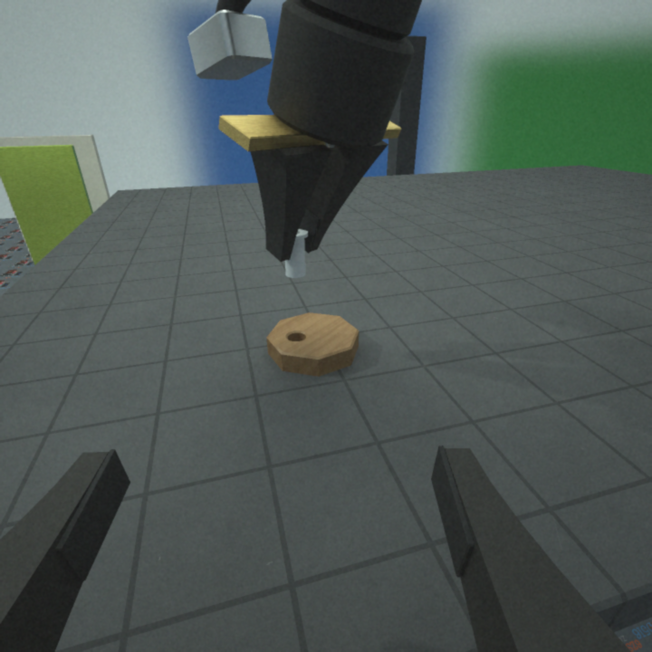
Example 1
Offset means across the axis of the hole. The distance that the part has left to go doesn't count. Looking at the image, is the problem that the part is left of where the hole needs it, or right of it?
It's right of it.

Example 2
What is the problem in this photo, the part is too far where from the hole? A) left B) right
B

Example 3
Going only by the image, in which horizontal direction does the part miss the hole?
Rightward
